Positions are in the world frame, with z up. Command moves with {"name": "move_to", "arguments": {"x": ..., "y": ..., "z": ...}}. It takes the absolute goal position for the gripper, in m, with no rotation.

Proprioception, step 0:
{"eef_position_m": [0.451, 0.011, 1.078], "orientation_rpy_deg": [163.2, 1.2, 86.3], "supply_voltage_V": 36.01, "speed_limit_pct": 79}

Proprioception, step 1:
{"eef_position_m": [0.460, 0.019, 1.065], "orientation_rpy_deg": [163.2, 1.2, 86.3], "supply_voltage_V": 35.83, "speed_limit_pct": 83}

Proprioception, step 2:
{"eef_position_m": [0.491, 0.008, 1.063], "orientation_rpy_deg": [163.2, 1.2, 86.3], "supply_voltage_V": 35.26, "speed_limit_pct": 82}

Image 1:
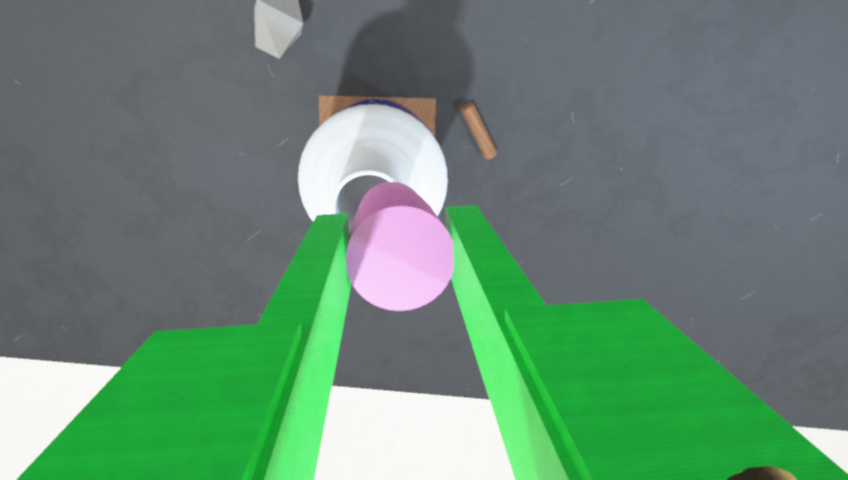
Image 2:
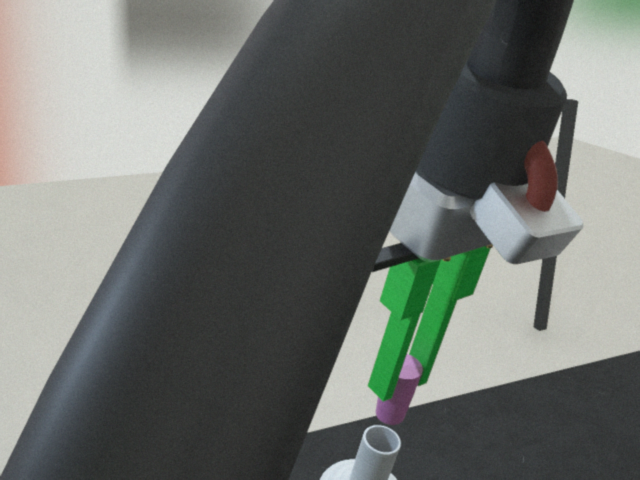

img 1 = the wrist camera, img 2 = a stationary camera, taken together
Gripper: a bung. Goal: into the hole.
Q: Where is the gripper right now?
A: [0.491, 0.008, 1.063]
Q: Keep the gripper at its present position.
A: {"name": "move_to", "arguments": {"x": 0.491, "y": 0.008, "z": 1.063}}
